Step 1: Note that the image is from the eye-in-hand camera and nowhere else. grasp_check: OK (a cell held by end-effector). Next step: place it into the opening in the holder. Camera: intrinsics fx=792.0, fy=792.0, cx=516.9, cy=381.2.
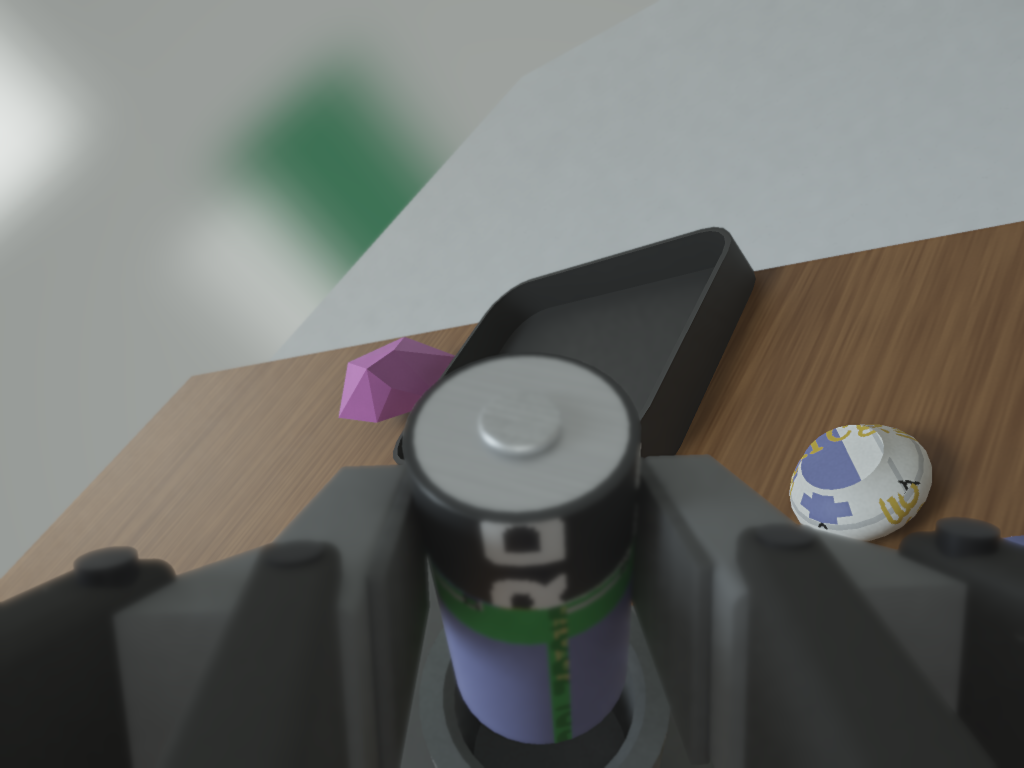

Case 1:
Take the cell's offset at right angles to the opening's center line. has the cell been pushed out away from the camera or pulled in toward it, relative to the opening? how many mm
pushed out away from the camera, 1.3 mm
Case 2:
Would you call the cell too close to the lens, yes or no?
No
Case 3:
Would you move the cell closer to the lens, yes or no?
Yes
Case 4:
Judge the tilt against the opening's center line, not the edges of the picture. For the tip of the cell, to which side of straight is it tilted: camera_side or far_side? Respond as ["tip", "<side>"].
["tip", "camera_side"]
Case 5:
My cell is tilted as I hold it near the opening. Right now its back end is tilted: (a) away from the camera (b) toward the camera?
a
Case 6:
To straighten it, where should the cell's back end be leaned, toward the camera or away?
It should be leaned toward the camera.
